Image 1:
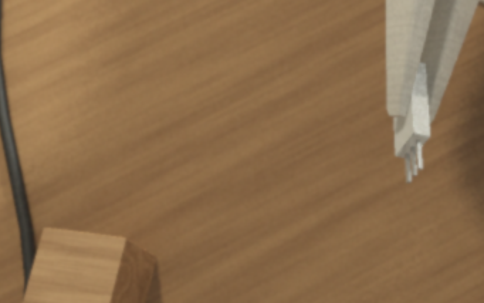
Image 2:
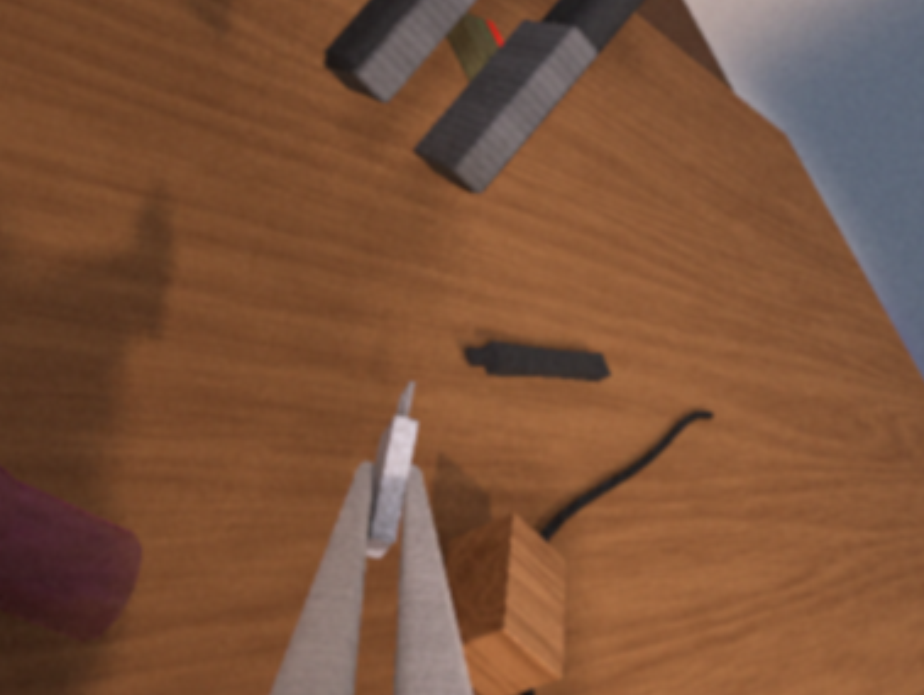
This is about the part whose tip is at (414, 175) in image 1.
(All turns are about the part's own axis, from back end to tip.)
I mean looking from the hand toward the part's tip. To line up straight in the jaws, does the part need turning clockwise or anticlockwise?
Anticlockwise

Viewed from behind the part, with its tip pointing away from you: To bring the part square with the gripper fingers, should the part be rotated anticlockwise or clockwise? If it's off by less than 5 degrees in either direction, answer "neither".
Anticlockwise

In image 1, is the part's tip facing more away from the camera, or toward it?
Toward

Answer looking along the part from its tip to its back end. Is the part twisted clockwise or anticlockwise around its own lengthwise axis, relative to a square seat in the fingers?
Anticlockwise
